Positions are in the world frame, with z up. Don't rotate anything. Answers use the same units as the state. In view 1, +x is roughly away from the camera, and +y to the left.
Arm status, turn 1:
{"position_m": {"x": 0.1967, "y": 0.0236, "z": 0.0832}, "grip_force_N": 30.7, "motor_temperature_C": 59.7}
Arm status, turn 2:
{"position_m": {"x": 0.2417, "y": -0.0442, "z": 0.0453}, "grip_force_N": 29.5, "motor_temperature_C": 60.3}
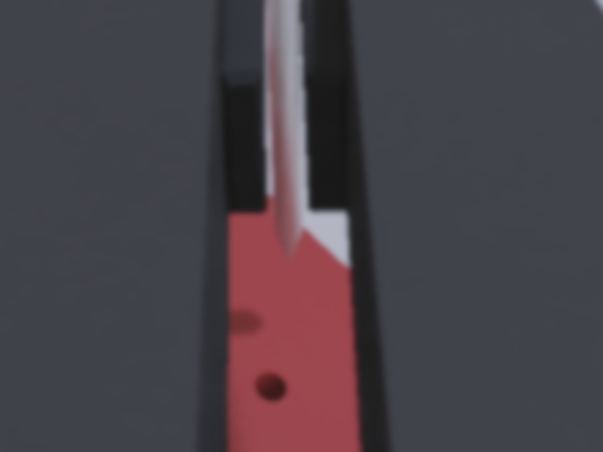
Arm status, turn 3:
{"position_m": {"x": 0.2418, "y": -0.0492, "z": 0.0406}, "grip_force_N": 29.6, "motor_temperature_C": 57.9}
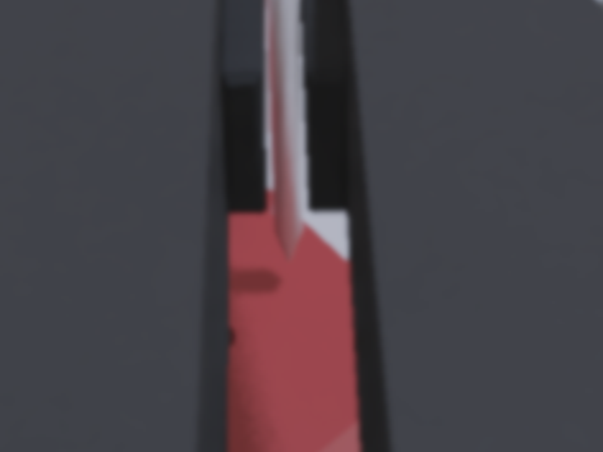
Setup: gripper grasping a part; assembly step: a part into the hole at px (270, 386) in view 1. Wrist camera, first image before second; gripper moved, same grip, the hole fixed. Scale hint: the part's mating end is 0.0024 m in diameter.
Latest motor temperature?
57.9 C

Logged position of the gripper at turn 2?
{"x": 0.2417, "y": -0.0442, "z": 0.0453}

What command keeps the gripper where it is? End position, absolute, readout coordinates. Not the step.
{"x": 0.2418, "y": -0.0492, "z": 0.0406}
